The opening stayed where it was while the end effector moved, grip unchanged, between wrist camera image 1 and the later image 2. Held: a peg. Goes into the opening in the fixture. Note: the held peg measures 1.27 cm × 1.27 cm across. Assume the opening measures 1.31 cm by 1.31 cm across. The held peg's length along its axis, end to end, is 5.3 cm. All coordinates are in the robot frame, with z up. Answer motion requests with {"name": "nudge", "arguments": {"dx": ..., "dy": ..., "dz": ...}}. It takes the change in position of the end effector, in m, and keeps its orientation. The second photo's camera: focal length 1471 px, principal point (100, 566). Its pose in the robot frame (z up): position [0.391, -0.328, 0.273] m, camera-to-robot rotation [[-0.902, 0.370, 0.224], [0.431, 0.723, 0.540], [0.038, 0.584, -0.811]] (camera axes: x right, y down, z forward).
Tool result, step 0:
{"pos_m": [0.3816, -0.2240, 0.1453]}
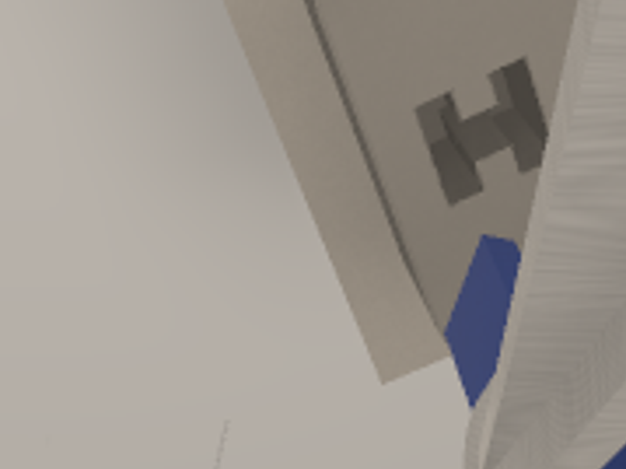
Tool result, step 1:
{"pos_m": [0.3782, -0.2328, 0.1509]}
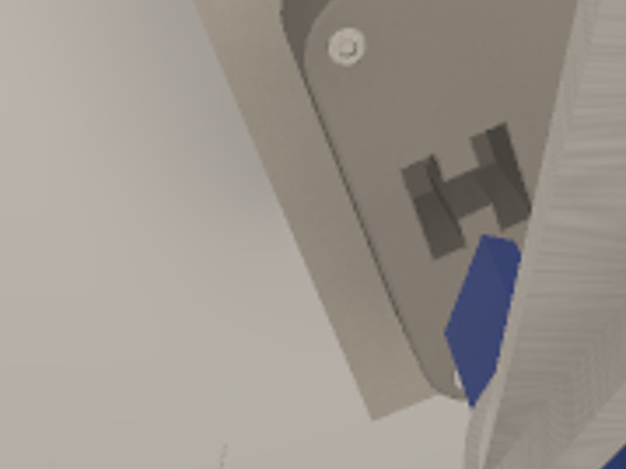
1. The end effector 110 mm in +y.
{"name": "nudge", "arguments": {"dx": 0.0000, "dy": 0.1100, "dz": 0.0000}}
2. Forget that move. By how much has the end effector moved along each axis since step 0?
[-0.0034, -0.0088, 0.0056]
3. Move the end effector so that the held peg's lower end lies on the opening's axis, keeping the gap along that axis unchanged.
{"name": "nudge", "arguments": {"dx": -0.0005, "dy": -0.0055, "dz": 0.0000}}
